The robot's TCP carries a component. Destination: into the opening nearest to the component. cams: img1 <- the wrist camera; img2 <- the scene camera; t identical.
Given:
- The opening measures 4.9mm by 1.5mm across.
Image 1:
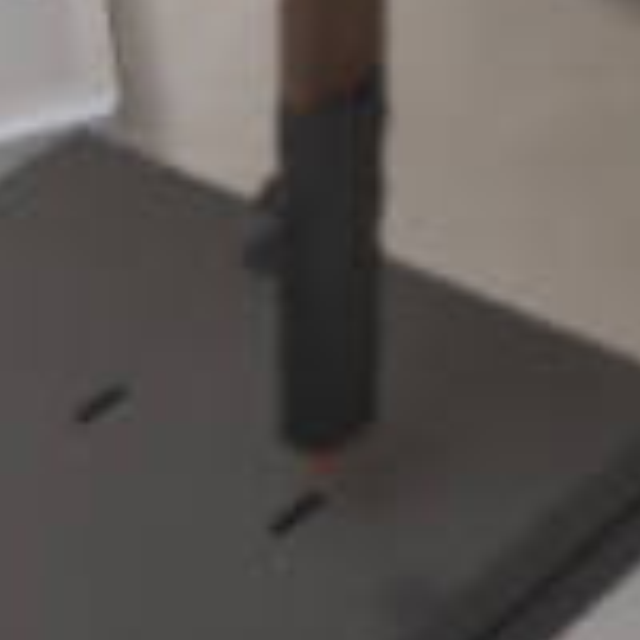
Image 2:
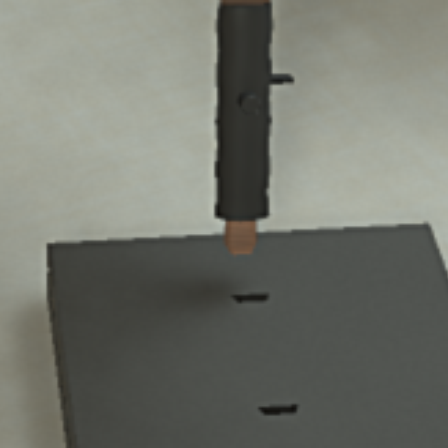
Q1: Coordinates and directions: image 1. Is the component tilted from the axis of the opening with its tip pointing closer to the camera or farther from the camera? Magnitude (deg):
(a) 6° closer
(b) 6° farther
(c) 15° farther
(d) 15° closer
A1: c

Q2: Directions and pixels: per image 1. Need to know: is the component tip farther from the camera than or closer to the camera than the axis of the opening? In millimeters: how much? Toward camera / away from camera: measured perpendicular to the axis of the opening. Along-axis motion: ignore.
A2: closer, 2.1 mm

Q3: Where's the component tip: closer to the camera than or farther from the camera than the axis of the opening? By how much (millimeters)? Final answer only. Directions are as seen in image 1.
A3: closer, 2.1 mm

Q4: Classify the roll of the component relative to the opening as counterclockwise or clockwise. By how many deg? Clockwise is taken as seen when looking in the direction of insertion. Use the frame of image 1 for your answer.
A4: Hard to tell from this view: probably between 9° clockwise and 19° counterclockwise. A closer look or another angle would help.

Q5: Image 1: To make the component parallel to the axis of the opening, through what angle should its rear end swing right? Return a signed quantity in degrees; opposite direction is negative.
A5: -9
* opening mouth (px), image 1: (296,514)
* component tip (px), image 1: (327,467)
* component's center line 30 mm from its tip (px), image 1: (331,108)
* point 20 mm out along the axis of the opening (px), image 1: (227,254)
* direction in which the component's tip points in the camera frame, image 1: [0.03, 0.75, 0.67]
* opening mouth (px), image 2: (251,298)
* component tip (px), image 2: (241,253)
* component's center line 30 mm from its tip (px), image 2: (244,19)
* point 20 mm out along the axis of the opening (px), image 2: (260,167)
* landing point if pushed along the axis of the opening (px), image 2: (239,282)
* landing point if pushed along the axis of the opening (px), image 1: (341,524)

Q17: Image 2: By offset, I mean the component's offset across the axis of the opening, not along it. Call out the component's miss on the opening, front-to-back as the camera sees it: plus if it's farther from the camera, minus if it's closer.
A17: +2.9 mm

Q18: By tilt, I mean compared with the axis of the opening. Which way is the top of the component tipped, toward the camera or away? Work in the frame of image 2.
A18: away

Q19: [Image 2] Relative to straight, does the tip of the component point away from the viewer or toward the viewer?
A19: toward
